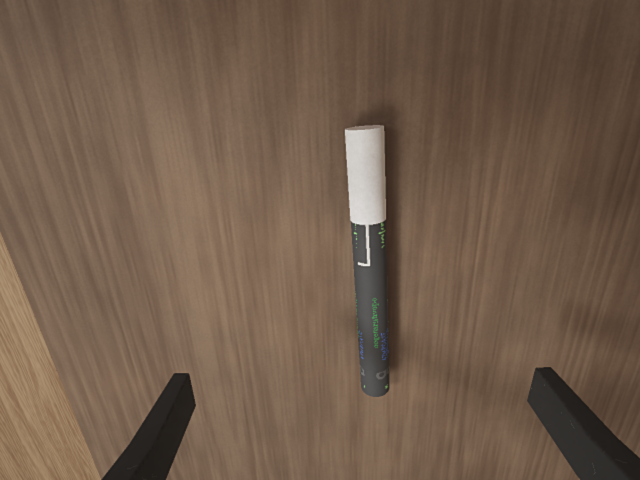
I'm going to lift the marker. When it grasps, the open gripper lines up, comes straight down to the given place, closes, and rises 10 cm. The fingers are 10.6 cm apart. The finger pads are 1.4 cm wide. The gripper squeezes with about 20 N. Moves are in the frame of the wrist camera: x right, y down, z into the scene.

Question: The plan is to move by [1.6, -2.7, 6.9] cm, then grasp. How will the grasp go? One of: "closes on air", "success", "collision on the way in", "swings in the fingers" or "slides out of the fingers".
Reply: success
